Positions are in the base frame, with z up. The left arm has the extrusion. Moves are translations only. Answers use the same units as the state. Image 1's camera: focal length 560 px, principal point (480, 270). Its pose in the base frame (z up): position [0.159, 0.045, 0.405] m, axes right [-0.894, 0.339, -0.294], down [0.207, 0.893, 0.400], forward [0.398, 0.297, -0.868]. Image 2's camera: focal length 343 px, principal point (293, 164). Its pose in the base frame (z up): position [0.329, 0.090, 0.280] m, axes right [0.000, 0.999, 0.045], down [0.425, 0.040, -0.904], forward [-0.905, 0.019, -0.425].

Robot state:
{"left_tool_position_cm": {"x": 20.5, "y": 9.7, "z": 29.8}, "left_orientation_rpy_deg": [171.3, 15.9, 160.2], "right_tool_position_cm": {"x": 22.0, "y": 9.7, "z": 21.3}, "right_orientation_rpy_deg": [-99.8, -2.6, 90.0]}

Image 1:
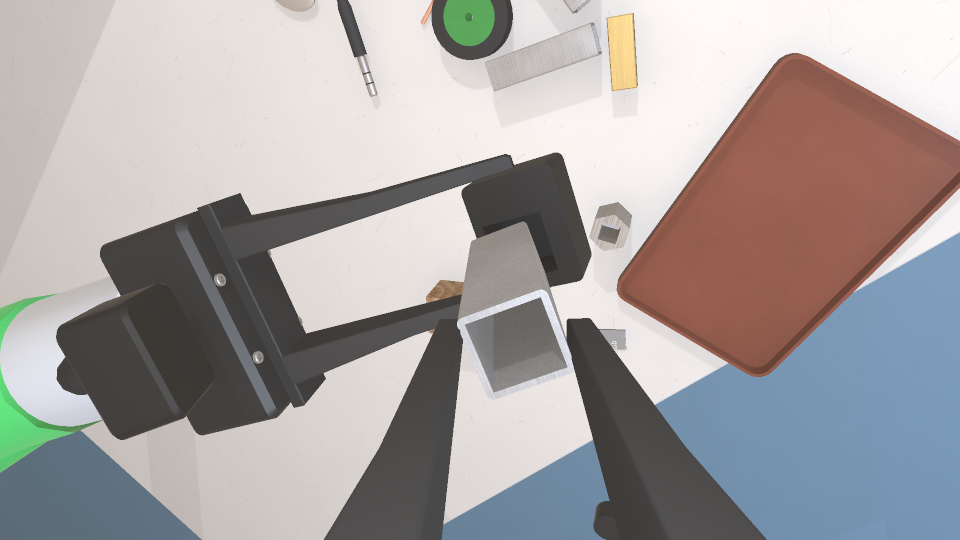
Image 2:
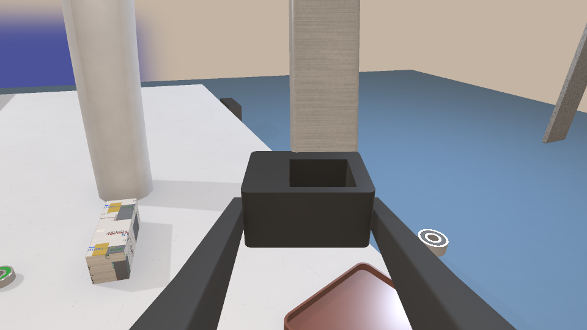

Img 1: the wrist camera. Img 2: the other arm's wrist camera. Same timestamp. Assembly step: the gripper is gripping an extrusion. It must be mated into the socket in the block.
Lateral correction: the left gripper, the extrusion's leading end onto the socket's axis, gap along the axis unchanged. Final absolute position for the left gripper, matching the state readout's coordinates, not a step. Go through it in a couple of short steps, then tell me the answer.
Now at {"x": 20.5, "y": 9.7, "z": 29.8}
Move by {"x": -0.2, "y": 0.0, "z": 0.0}
x: 20.5 - 0.2 = 20.3
y: 9.7 + 0.0 = 9.7
z: 29.8 + 0.0 = 29.8
Final answer: {"x": 20.3, "y": 9.7, "z": 29.8}
